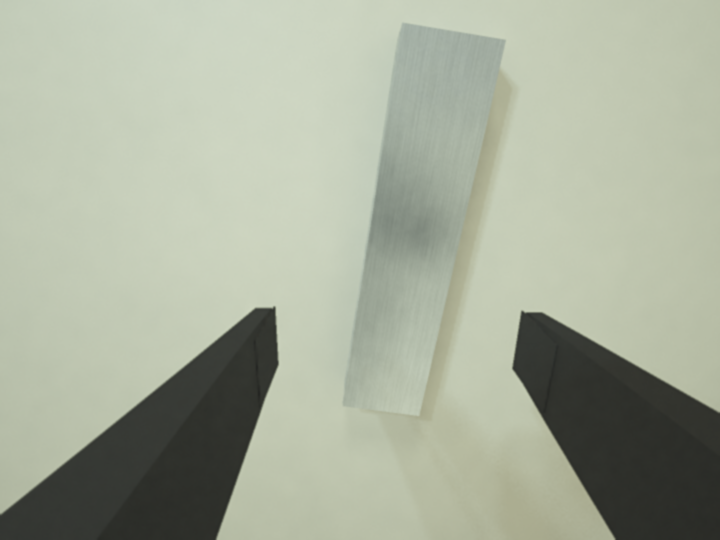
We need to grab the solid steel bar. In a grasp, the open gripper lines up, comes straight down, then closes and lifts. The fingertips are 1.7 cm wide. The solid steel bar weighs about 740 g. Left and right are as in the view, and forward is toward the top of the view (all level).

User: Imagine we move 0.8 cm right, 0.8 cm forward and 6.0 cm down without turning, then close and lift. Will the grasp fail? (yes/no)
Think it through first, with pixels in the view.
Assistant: Open fingertips: (325, 250) and (480, 253)
Their height above the table: 1.0 cm
Way in: clear.
The fingers overlap it by 0.8 cm from their tips.
Width at the pads: 3.7 cm
Once gripped, the pads press on it about 5° from head-on.
Weight: about 740 g
Center of mass: (409, 245), 0.3 cm horizontally from the middle of where it's gripped
The pads can hold that.
Answer: no

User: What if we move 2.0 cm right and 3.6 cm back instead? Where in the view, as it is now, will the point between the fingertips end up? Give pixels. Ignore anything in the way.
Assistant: (460, 446)

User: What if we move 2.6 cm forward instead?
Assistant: (399, 243)

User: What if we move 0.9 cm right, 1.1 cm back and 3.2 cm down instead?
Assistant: (413, 324)

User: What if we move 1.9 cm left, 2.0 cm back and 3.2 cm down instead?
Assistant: (334, 347)

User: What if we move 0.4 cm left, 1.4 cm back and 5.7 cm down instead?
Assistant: (374, 305)

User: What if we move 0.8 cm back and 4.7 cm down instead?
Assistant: (385, 299)
